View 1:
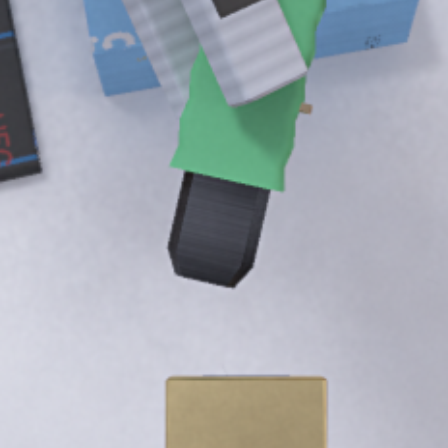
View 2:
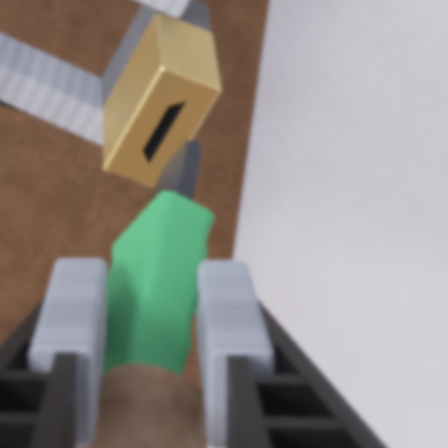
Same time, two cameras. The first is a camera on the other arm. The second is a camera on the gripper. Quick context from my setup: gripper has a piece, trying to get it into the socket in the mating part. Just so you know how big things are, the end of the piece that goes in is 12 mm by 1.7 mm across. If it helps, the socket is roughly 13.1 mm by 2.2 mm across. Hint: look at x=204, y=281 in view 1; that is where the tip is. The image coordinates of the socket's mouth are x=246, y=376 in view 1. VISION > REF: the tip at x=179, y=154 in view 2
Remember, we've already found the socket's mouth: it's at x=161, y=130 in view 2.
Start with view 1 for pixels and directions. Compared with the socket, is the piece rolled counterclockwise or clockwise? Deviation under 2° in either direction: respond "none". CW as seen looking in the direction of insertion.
Clockwise
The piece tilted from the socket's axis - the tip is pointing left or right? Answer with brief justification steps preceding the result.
Tip at x=204, y=281
20 mm back along its center line: x=236, y=136
If it were straight, that would be at x=204, y=134
The difference has a component of 32.2 px right
At about 7.4 px/mm, that's 32.2 / 7.4 = 4.4 mm
Its back end leans asin(4.4 / 20) = 13° that way, so its tip points left
Final answer: Left
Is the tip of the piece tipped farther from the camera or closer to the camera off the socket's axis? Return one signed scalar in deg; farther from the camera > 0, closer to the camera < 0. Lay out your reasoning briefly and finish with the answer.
If it were straight, the piece would be seen about 93° from end-on
It's seen about 84° from end-on
Its back end leans 93 - 84 = 9° closer to the camera, so its tip points farther from the camera
Final answer: 9
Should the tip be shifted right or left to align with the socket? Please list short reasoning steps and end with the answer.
Tip at x=204, y=281, socket at x=246, y=376
Gap along the axis ≈ 12.5 mm
Pushed straight in, it lands at x=203, y=376
Its miss has a component of 42.7 px left
Scale that way ≈ 7.52 px/mm
Offset = 42.7 / 7.52 = 5.7 mm
Final answer: Right
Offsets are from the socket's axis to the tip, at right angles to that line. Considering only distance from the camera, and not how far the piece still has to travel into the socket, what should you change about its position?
Move it farther from the camera
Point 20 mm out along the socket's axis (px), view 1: x=246, y=226
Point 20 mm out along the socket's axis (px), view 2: x=169, y=221
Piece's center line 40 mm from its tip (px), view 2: x=125, y=408
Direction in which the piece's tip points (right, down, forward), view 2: [0.19, -0.58, 0.79]
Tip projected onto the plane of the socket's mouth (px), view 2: x=173, y=100
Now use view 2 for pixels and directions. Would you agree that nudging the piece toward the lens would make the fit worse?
Yes
